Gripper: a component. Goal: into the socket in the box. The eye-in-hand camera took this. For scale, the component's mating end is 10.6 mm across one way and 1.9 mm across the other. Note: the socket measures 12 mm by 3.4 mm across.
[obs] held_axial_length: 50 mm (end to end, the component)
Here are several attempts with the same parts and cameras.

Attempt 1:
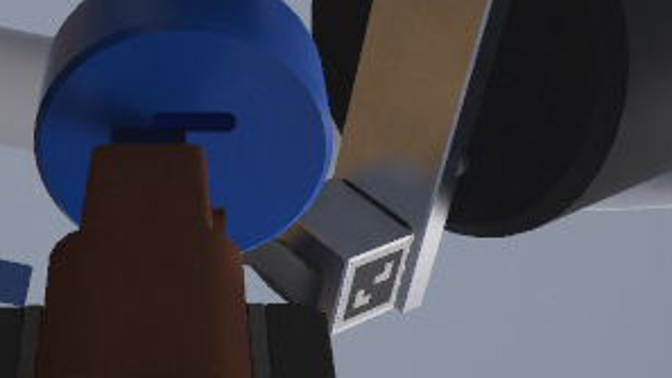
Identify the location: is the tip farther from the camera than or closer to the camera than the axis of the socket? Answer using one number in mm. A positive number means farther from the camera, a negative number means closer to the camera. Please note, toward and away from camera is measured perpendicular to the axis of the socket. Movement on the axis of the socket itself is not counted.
+1.7
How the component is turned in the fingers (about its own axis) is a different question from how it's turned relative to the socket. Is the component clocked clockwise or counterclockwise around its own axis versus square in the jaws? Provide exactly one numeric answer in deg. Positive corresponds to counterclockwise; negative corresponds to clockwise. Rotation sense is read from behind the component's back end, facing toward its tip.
0.0
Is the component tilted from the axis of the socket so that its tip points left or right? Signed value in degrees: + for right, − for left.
-0.6
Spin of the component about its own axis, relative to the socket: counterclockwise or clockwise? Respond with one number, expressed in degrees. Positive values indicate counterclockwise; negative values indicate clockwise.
+0.7
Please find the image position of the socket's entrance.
[192, 122]
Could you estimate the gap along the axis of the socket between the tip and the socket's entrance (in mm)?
0.2

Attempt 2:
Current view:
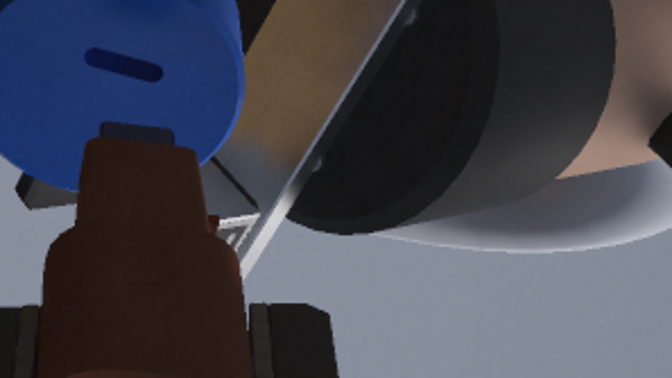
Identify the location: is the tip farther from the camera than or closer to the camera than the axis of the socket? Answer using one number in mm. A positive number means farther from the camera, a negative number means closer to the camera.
+0.6
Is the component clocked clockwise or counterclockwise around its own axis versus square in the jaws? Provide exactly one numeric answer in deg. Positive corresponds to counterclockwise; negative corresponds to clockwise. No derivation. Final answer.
-10.9
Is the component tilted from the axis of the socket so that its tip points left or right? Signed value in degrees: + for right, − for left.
-1.8
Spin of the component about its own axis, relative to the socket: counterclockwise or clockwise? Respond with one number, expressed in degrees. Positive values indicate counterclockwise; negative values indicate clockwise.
+8.2
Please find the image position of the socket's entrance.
[123, 65]
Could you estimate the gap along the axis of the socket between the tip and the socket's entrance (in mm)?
14.7

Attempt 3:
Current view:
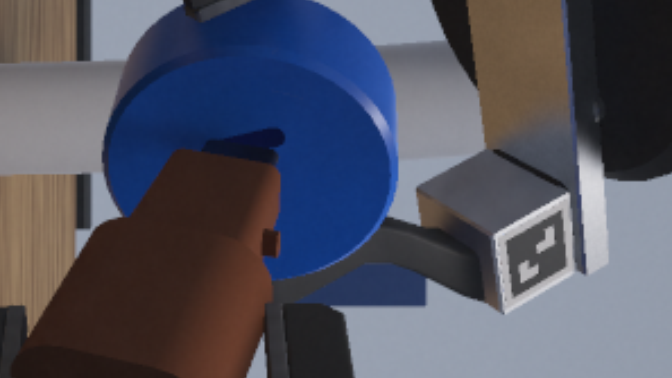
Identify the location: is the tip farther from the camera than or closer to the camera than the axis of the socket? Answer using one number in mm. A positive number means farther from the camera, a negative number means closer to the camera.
0.0
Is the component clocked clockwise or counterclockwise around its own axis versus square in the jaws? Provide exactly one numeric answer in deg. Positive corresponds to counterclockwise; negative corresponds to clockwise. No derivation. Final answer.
+0.7
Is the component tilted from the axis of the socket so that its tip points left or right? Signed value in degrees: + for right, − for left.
+11.4
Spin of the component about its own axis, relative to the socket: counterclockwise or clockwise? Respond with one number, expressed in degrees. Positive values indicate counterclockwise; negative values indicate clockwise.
-19.7
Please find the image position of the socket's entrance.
[243, 144]
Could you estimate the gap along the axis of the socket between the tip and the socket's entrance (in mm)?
1.1

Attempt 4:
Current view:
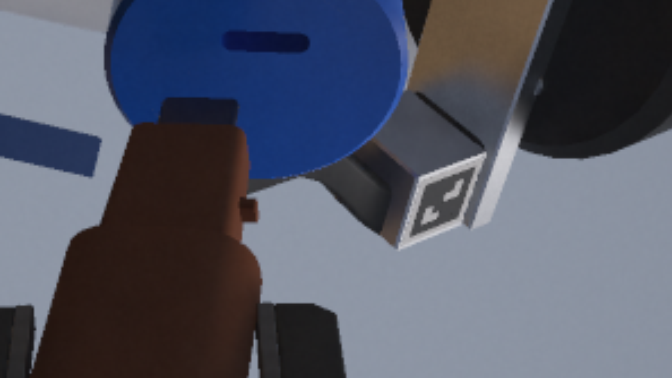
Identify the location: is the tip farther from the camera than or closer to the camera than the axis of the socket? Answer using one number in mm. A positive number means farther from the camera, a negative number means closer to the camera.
+5.6
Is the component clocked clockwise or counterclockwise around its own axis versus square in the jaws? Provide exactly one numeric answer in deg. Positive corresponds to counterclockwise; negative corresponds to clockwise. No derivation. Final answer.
+8.0
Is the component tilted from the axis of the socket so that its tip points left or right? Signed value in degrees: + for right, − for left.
+5.8
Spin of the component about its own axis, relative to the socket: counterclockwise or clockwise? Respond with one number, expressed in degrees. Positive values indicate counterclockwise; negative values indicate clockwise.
+7.1
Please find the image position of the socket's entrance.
[265, 42]
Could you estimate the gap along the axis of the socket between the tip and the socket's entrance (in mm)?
6.6

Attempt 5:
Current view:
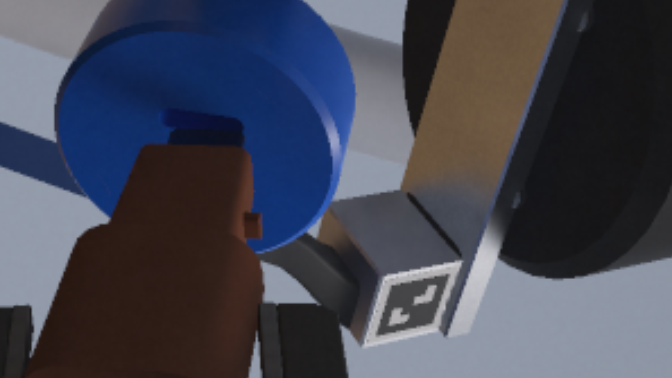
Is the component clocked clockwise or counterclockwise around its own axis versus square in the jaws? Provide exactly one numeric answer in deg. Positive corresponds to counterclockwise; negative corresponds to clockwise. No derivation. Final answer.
+6.0
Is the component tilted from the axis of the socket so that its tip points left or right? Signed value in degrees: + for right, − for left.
-3.1
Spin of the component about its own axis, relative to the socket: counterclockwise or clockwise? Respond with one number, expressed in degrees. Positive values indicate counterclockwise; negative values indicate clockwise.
+6.0
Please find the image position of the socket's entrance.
[201, 122]
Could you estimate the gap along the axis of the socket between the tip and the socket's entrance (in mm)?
2.0
